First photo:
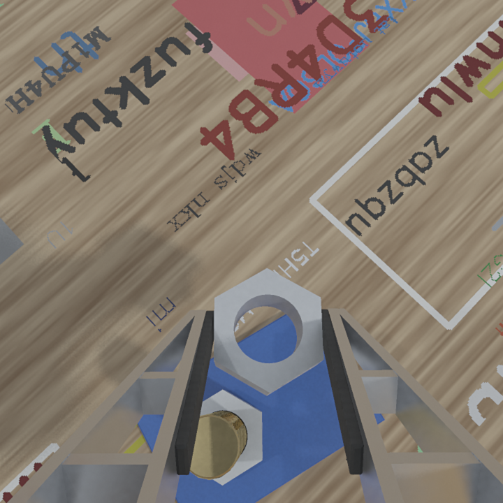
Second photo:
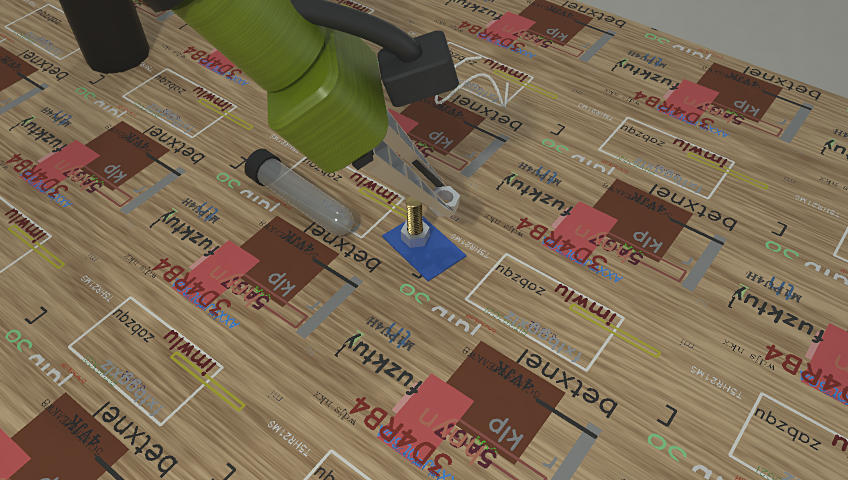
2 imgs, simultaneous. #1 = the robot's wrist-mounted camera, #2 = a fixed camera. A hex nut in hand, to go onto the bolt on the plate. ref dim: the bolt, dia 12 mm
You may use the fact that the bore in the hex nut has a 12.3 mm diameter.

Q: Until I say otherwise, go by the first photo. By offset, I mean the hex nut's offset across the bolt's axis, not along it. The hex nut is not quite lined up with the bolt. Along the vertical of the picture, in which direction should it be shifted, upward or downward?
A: Downward
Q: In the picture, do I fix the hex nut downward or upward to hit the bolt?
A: Fix it downward in the picture.
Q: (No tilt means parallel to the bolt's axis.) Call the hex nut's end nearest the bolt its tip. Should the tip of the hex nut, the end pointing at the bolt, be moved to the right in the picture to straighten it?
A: Yes
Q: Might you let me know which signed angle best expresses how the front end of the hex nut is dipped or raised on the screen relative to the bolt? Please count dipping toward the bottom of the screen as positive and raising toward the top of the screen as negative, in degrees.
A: +2°
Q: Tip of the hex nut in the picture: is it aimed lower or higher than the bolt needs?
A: lower
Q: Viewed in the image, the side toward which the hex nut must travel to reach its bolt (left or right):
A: Left
